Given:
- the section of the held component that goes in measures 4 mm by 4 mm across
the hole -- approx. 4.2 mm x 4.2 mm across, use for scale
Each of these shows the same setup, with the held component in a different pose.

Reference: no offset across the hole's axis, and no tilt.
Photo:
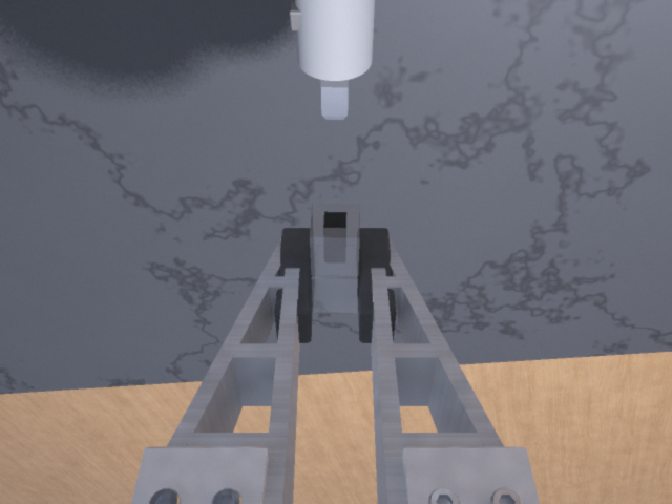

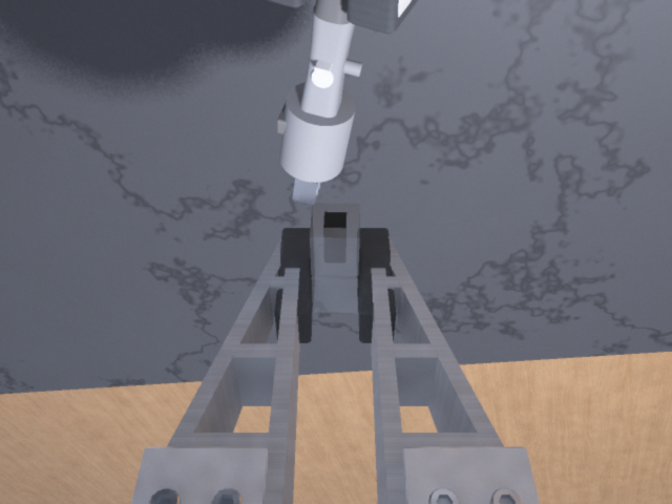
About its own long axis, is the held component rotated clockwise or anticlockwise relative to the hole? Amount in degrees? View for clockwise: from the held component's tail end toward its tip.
10° clockwise
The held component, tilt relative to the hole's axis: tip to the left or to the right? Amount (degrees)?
9° left
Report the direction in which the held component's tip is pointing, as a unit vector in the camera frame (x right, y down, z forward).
[-0.15, 0.65, 0.75]

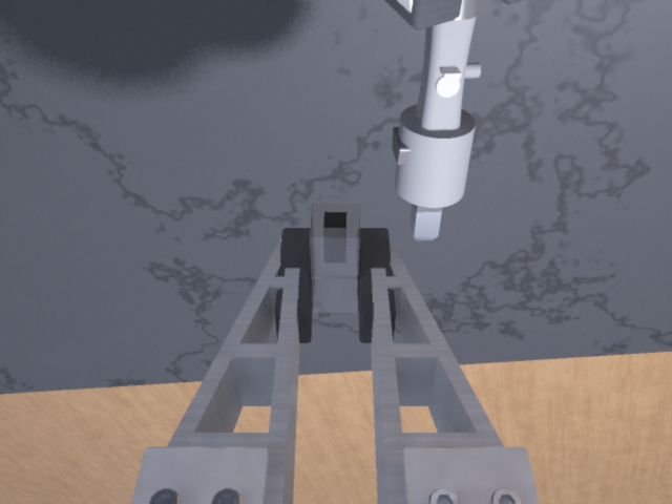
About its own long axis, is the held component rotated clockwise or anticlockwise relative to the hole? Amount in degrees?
6° anticlockwise
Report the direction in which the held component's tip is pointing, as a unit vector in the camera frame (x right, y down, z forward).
[-0.01, 0.78, 0.62]

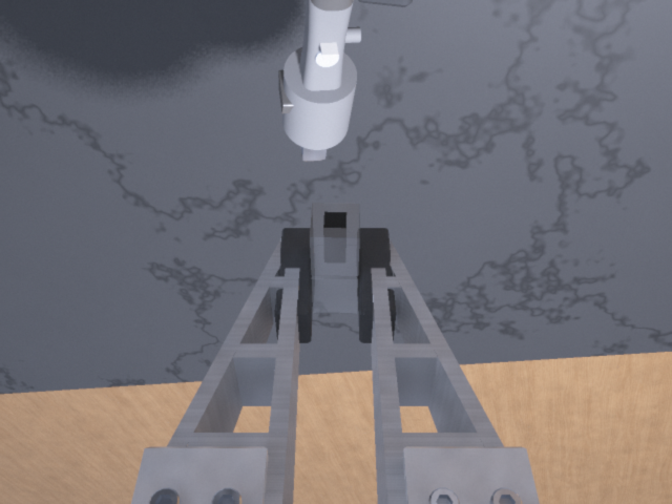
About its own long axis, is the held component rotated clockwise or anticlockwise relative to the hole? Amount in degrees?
10° anticlockwise
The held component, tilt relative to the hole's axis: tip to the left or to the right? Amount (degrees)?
5° left
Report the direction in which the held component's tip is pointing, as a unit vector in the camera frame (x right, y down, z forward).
[-0.09, 0.44, 0.89]

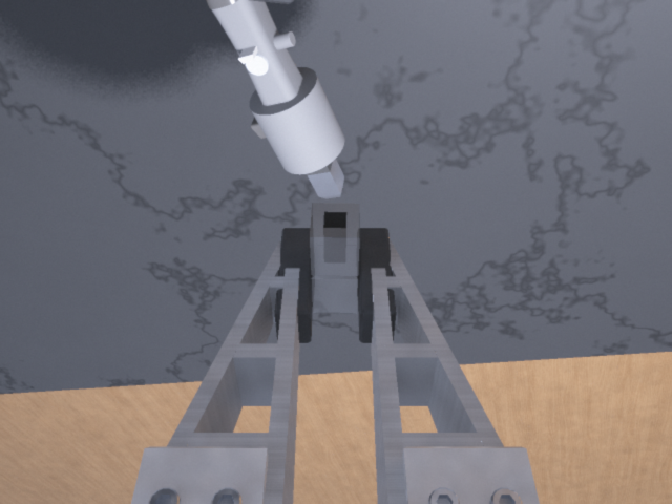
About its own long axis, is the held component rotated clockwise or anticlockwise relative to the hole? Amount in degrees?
9° clockwise
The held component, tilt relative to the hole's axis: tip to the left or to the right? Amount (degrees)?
21° right
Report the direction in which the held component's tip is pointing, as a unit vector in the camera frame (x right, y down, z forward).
[0.36, 0.65, 0.67]

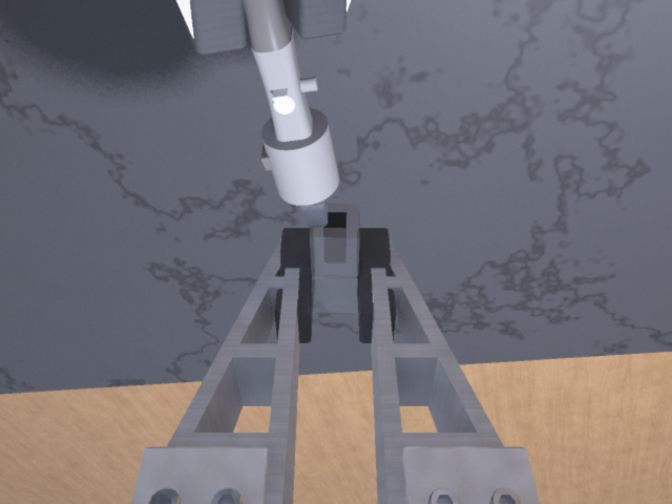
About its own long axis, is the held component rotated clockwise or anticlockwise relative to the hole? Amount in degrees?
2° anticlockwise
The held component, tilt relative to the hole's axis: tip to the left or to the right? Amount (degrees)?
9° right
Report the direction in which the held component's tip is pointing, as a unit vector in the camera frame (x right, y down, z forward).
[0.16, 0.68, 0.72]
